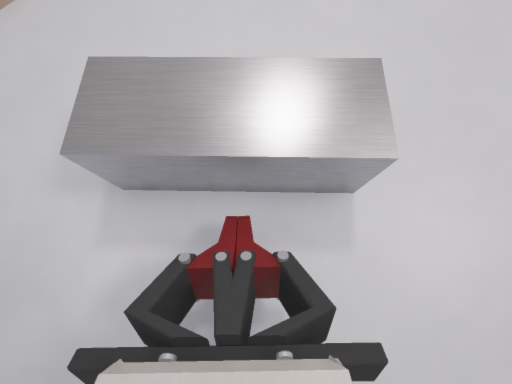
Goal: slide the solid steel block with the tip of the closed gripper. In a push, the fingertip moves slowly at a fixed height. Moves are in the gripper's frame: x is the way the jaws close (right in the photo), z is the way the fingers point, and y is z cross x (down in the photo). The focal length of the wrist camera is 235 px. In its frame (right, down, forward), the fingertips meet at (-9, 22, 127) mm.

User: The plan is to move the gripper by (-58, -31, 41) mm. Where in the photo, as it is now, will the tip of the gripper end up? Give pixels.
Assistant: (144, 148)

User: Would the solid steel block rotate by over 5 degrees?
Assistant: Yes.
